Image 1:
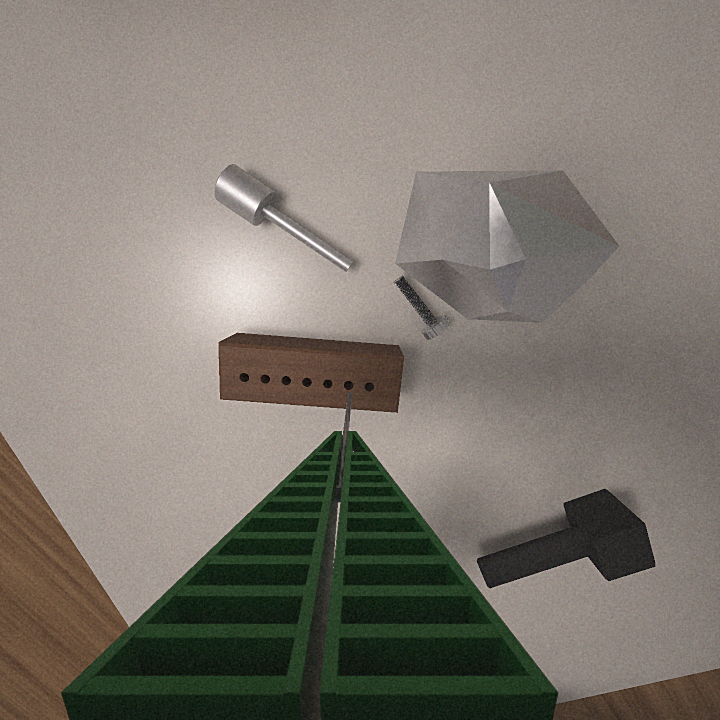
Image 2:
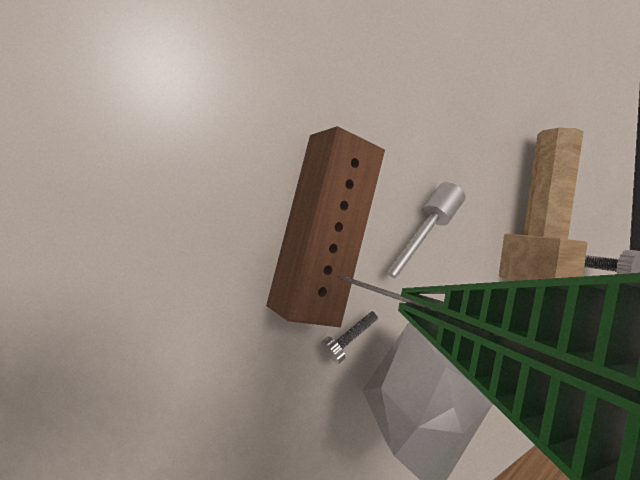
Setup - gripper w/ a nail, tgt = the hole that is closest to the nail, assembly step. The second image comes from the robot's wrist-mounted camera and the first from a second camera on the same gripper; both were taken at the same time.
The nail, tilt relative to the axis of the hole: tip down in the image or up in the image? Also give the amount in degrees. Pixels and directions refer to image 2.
0°
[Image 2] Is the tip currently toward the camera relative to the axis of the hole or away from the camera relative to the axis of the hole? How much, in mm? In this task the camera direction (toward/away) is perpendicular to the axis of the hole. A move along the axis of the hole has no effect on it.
0 mm
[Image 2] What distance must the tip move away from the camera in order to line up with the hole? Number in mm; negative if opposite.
0
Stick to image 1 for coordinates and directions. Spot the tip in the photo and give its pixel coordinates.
[350, 392]
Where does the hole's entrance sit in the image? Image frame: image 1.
[348, 385]
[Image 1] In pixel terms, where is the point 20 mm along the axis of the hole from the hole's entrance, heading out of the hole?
[346, 401]
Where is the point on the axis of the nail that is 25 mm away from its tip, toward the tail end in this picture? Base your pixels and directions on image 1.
[347, 415]
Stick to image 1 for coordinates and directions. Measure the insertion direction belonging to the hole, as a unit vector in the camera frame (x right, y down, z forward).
[0.00, -0.26, 0.97]
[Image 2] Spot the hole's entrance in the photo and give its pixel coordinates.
[327, 270]
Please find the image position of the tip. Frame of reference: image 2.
[336, 275]
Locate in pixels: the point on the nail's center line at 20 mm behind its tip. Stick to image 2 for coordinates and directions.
[365, 285]
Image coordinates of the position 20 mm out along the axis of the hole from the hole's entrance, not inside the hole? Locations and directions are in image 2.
[354, 279]
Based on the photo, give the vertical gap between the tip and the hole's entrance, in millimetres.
8 mm
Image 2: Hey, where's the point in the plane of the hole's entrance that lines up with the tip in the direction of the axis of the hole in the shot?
[326, 272]
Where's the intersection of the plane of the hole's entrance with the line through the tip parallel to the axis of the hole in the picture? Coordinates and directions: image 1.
[350, 386]
